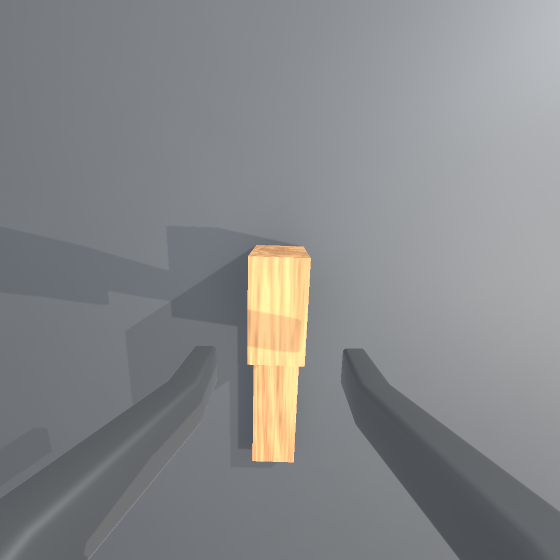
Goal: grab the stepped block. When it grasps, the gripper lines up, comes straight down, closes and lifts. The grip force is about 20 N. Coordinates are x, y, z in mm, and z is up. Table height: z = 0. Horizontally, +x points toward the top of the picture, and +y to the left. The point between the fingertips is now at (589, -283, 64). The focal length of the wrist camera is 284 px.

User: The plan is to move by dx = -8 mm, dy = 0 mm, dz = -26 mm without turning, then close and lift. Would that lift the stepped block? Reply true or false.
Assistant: true

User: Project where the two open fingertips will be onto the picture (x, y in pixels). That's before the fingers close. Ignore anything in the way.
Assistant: (229, 351) and (330, 353)

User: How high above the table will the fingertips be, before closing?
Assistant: 38 mm

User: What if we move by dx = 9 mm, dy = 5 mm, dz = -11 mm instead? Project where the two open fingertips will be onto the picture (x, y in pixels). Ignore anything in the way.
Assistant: (209, 332) and (325, 334)

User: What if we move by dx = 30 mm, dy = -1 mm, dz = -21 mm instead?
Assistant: (226, 282) and (338, 284)

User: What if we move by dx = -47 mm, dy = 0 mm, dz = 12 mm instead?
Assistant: (216, 484) and (341, 486)

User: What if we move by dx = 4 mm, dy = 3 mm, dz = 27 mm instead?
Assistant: (185, 399) and (349, 402)

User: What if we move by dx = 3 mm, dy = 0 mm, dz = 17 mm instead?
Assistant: (205, 382) and (352, 384)

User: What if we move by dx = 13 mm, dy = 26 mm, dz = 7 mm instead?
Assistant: (140, 344) and (277, 346)
